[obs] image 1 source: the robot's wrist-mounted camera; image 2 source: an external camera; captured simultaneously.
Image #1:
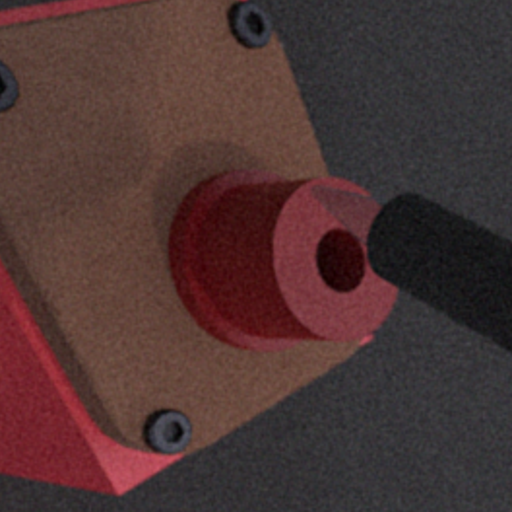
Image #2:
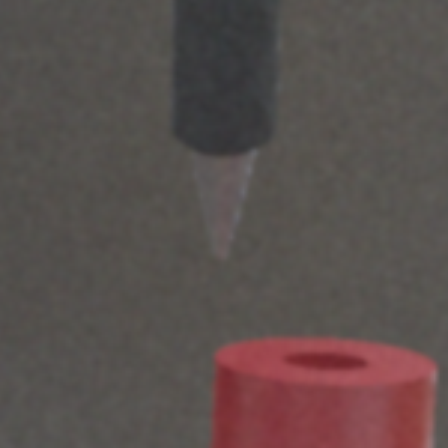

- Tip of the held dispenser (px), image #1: [315, 190]
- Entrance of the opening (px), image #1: [341, 260]
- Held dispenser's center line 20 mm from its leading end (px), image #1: [426, 250]
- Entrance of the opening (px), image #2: [325, 361]
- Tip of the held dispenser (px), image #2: [220, 256]
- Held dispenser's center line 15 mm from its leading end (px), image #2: [223, 135]
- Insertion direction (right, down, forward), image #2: [-0.03, 0.98, 0.21]
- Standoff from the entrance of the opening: 0.91 cm
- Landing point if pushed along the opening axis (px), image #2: [216, 339]
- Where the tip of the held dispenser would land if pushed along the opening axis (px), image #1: [267, 194]
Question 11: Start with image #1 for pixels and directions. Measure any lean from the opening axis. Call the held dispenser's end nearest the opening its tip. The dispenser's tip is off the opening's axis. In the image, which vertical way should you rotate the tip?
Down
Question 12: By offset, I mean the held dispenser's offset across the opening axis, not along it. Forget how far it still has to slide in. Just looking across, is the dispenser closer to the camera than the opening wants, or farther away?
closer
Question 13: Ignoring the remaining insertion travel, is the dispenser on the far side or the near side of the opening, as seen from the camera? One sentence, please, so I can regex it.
It is on the near side.
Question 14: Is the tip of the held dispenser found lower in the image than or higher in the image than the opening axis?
Higher
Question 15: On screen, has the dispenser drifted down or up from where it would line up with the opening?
Up
